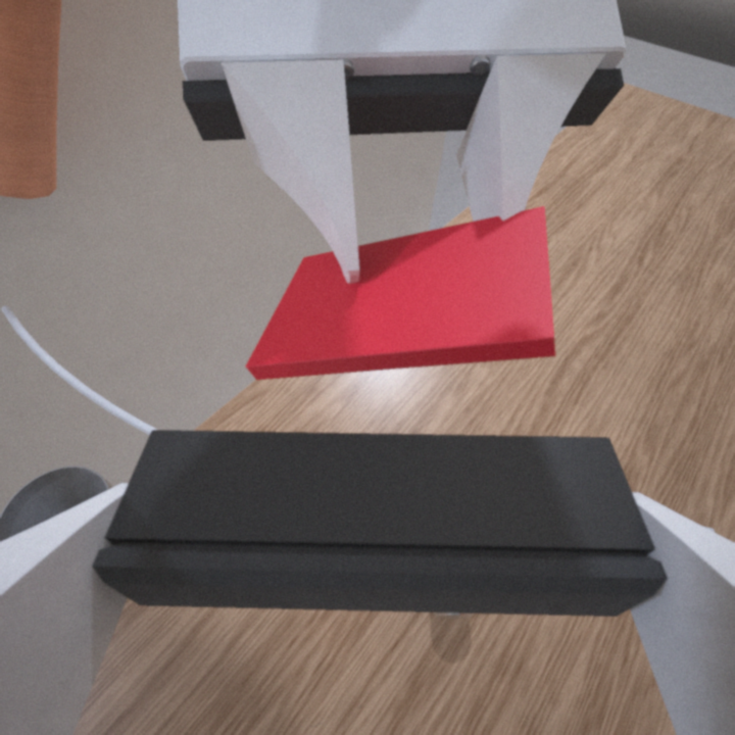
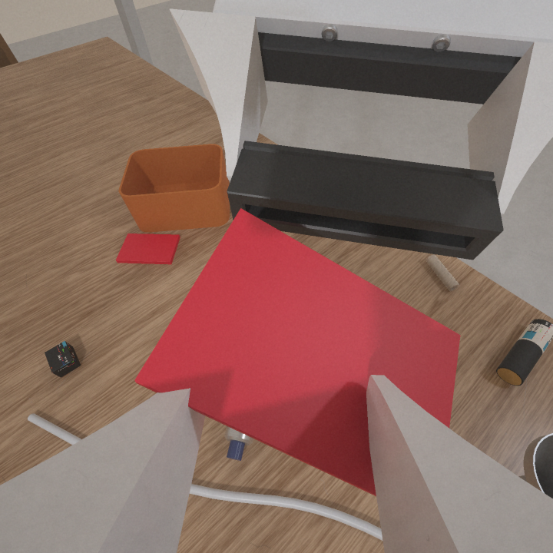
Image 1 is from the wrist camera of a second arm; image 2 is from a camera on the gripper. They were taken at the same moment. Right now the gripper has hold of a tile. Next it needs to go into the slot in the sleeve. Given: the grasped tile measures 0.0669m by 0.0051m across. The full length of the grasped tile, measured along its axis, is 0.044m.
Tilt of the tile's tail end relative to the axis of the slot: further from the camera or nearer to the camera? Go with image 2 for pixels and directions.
nearer

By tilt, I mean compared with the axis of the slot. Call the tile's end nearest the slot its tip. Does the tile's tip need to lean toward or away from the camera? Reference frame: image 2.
It needs to lean toward the camera.

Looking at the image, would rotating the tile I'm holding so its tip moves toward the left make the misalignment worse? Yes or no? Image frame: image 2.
No

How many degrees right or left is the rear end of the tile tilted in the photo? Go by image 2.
10.7° left.

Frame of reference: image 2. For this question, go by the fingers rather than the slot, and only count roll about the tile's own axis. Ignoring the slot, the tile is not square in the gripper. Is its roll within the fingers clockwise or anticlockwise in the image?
Clockwise

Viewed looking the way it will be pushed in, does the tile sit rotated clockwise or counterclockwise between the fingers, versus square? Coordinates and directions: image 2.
clockwise

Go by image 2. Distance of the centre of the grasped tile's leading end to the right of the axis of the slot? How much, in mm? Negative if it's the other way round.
+1

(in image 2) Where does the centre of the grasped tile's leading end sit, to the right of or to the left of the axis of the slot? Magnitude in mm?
1 mm right

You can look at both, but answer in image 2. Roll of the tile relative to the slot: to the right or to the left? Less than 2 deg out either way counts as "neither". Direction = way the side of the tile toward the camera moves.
right

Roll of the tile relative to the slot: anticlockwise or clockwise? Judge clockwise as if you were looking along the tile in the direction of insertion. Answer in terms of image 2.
clockwise

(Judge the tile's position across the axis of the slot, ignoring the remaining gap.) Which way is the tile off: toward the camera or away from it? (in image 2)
Toward the camera, 4 mm.

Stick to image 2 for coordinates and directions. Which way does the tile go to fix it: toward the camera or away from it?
Away from the camera, 4 mm.
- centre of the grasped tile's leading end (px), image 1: (379, 362)
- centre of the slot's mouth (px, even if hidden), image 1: (378, 455)
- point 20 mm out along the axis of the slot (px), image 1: (379, 373)
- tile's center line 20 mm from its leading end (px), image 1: (396, 299)
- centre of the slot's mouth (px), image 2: (354, 227)
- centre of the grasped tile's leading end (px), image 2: (351, 278)
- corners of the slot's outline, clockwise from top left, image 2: (244, 205), (475, 239), (465, 250), (246, 217)
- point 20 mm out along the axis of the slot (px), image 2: (348, 286)
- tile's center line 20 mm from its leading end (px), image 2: (328, 346)
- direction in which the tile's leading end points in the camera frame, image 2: [0.37, -0.80, 0.47]
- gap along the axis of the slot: 20 mm
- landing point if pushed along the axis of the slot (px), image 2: (357, 219)
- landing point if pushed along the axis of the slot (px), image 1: (378, 444)

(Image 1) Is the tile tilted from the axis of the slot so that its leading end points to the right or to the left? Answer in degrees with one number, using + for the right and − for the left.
-11.2

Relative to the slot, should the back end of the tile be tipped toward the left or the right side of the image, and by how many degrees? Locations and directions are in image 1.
Toward the left side, 11.2 degrees
